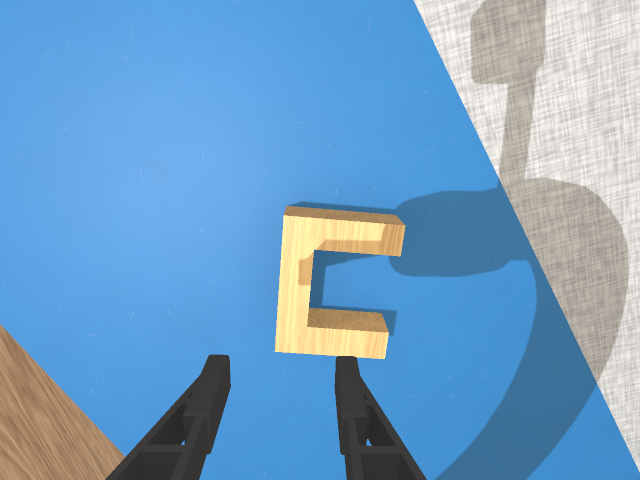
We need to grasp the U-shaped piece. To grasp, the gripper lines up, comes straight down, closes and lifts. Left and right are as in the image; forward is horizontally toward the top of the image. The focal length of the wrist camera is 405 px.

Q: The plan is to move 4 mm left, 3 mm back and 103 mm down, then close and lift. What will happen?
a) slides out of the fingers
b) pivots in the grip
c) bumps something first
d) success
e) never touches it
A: d

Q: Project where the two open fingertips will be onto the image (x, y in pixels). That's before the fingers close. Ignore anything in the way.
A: (253, 285) and (320, 286)

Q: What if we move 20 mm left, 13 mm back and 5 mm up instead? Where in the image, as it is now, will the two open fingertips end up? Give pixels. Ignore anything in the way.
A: (182, 407) and (288, 408)

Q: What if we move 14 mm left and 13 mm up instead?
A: (189, 391) and (302, 392)
